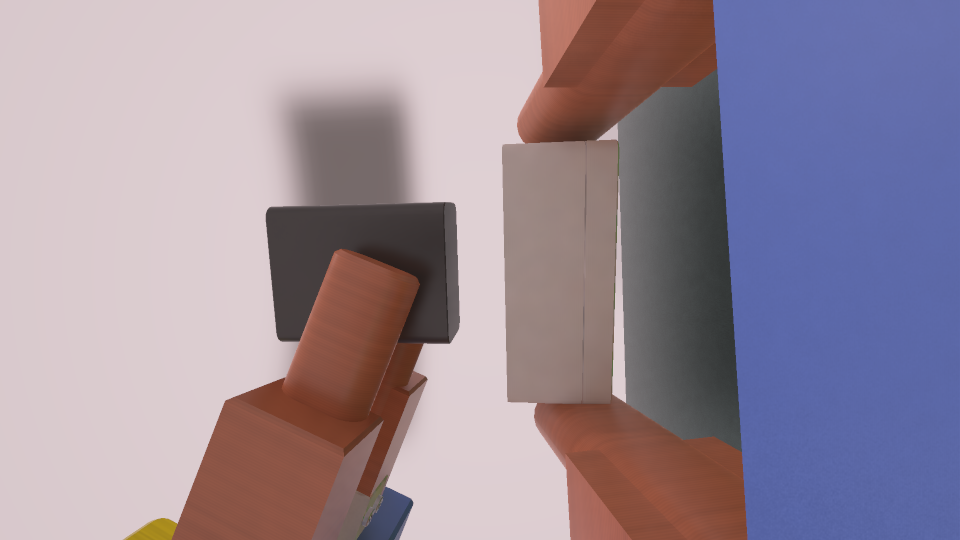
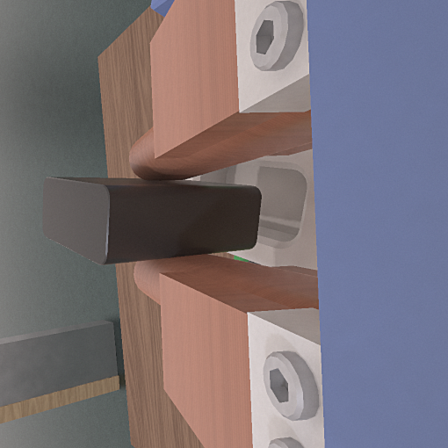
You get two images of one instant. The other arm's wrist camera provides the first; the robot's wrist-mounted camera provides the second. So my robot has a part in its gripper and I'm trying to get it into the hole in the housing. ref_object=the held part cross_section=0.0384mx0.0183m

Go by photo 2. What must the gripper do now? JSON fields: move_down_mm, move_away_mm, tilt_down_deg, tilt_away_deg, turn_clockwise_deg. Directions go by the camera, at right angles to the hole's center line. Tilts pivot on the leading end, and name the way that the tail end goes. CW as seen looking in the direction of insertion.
{"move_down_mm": -3.9, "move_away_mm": 1.3, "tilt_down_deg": 0, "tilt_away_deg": 0, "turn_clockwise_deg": 3}
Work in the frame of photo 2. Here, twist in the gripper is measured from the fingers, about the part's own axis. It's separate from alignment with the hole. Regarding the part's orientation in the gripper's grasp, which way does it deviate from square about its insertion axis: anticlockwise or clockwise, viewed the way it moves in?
Clockwise
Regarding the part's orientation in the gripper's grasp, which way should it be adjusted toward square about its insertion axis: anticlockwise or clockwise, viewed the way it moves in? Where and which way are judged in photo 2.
Anticlockwise
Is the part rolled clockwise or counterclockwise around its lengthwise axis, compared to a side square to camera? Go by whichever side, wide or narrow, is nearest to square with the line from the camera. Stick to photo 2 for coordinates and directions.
Clockwise
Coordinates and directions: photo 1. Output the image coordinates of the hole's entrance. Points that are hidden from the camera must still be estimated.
[509, 266]
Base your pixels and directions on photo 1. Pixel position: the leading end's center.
[452, 271]
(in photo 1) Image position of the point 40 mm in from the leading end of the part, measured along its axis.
[317, 272]
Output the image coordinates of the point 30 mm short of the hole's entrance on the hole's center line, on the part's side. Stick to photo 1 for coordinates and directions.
[400, 266]
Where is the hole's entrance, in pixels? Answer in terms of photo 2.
[239, 197]
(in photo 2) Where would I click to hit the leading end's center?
[207, 210]
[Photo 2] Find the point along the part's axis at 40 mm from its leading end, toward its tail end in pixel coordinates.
[99, 214]
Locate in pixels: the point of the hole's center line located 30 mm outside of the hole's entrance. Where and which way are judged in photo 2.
[171, 198]
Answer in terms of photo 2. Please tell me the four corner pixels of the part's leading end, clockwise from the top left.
[170, 178], [263, 186], [256, 251], [166, 228]
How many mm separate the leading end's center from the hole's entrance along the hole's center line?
16.2 mm
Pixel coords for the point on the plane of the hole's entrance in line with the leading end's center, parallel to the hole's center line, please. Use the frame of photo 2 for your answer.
[242, 209]
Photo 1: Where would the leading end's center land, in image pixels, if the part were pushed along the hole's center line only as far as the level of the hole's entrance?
[510, 270]
